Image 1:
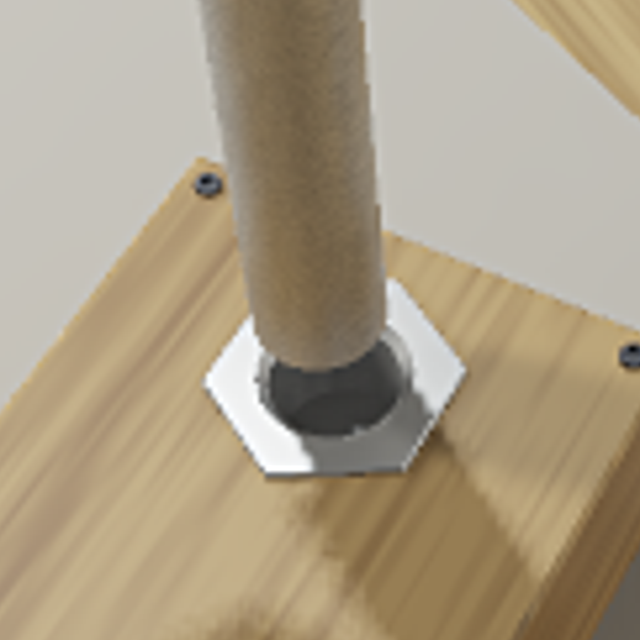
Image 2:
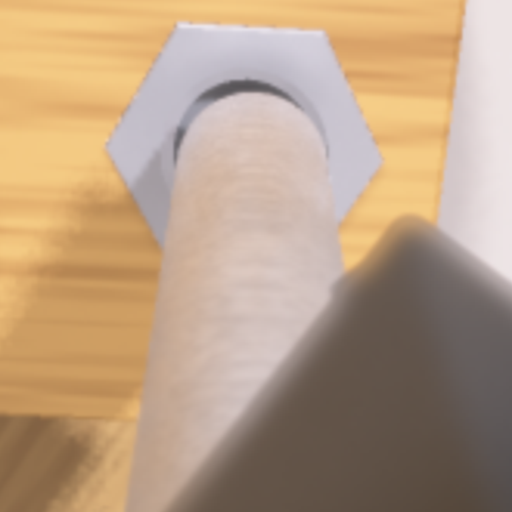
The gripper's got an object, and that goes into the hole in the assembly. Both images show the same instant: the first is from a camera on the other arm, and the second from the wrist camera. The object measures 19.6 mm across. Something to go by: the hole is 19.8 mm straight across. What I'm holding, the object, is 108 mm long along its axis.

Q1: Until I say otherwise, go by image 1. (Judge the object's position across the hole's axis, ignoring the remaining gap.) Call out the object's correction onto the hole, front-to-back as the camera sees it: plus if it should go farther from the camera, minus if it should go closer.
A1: -1.9 mm
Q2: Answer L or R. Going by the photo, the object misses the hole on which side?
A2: L
